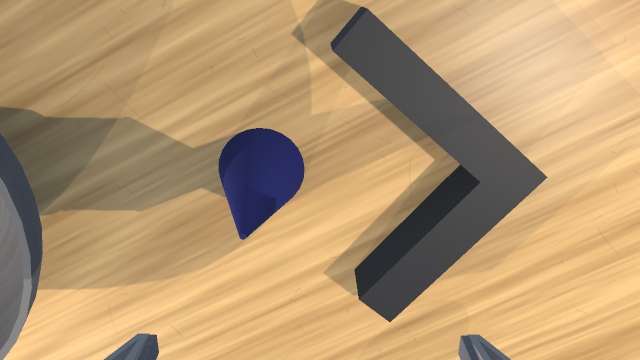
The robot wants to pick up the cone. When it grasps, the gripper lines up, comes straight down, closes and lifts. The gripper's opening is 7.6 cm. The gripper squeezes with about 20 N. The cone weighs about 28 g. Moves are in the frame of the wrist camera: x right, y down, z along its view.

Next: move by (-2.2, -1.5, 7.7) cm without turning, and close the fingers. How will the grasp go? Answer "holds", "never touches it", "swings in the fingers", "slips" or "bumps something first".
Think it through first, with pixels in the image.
Open fingertips: (165, 245) and (352, 246)
Their height above the table: 4.3 cm
Way in: clear.
Between the pads: nothing. They close 0.6 cm to the side of it.
Answer: never touches it
